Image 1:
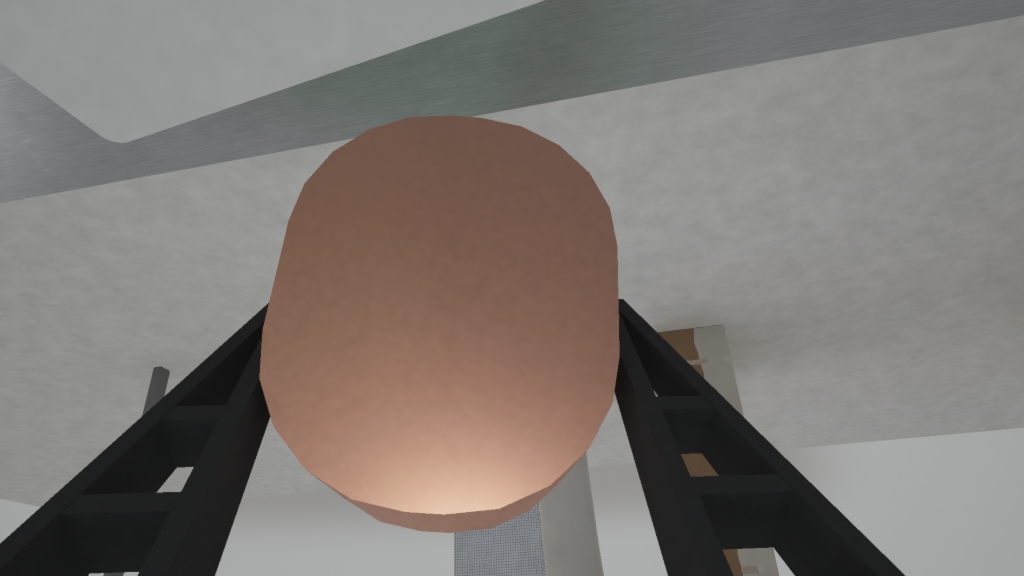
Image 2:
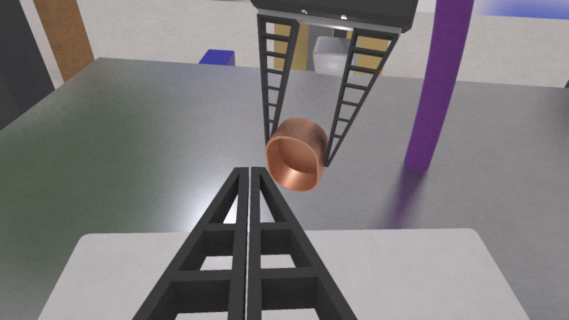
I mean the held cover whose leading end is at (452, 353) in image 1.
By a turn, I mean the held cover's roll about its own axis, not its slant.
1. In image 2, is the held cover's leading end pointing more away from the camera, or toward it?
toward

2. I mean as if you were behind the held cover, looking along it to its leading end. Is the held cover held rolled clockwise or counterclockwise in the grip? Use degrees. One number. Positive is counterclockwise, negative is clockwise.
-5
